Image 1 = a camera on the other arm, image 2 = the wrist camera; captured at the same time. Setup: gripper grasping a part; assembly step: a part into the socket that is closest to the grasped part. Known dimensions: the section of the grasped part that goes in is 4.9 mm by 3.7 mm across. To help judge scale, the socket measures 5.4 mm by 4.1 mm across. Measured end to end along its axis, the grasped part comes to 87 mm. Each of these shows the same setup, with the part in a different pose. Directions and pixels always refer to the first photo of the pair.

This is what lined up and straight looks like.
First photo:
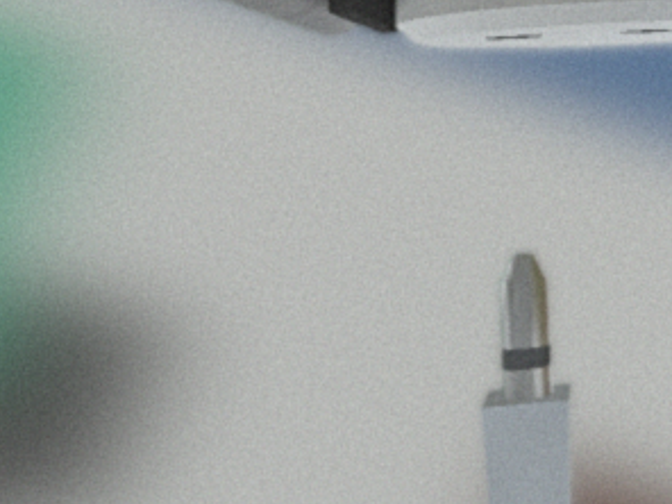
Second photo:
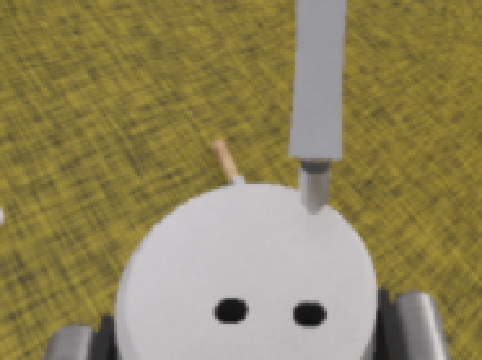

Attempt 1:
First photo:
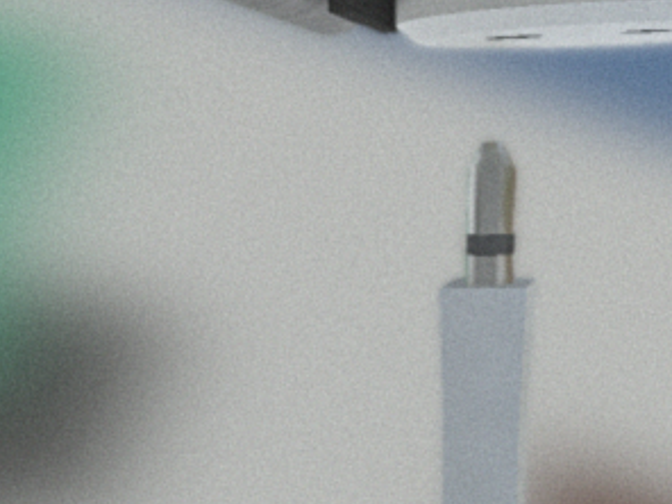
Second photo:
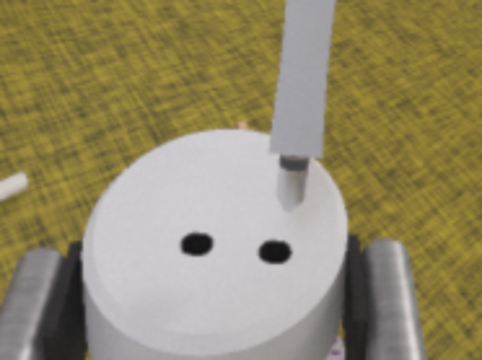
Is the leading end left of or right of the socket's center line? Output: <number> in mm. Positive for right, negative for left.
-2
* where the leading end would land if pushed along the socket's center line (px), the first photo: x=489, y=37

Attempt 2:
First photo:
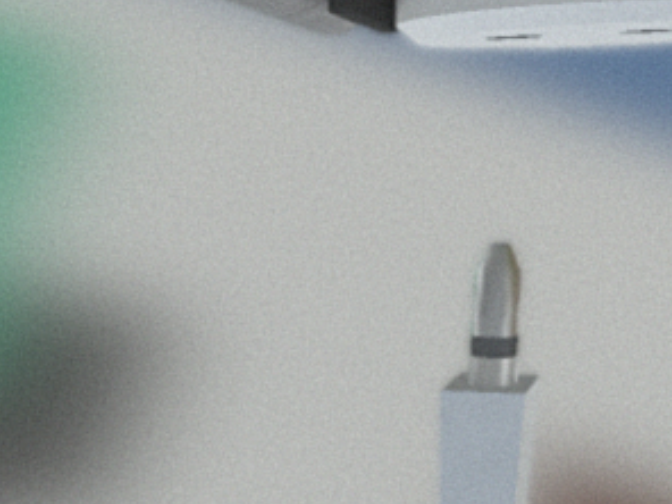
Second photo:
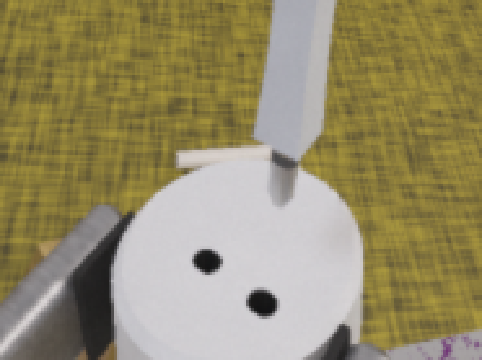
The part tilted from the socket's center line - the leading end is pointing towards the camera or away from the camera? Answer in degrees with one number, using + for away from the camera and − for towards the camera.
-3
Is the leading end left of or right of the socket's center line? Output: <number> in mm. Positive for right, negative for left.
-2
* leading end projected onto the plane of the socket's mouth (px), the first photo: x=492, y=39

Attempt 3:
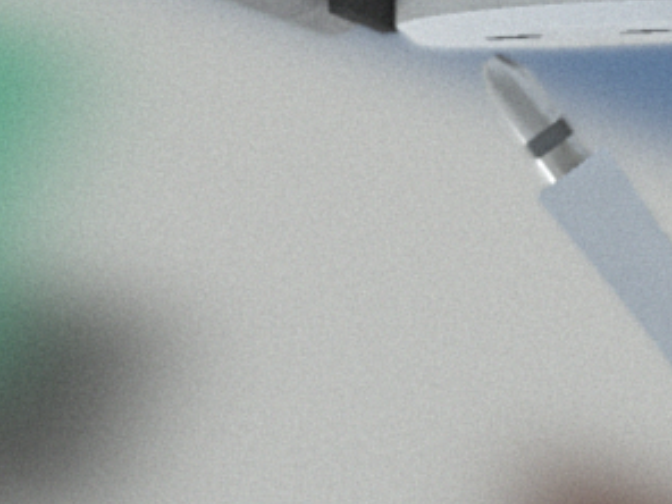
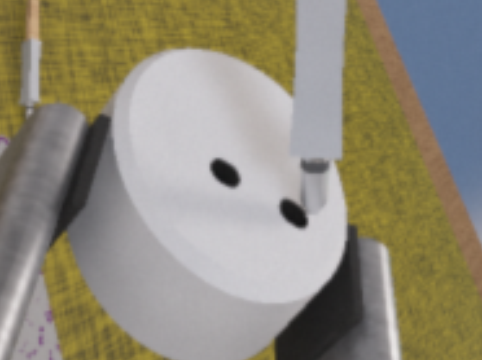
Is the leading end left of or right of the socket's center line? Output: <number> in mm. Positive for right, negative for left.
-2
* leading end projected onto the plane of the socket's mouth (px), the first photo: x=489, y=38

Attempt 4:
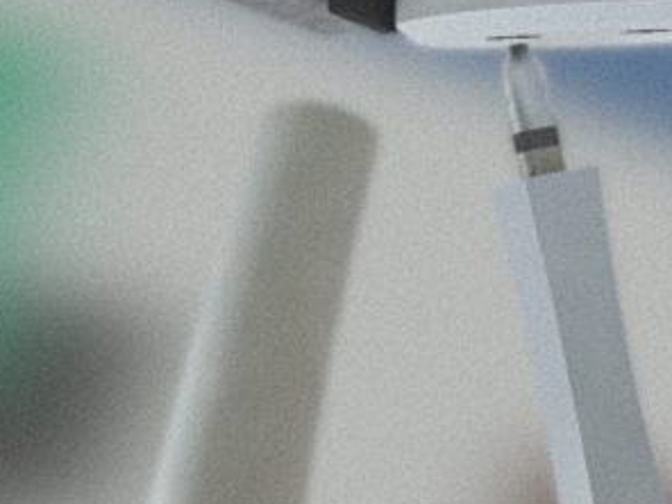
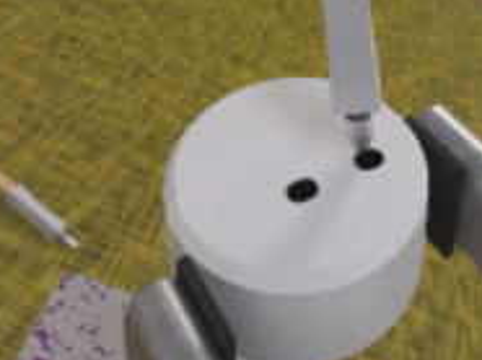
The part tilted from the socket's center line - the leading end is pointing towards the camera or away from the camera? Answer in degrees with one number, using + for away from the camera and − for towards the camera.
+6
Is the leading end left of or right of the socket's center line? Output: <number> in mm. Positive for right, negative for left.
0
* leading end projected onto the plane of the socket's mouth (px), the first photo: x=516, y=38
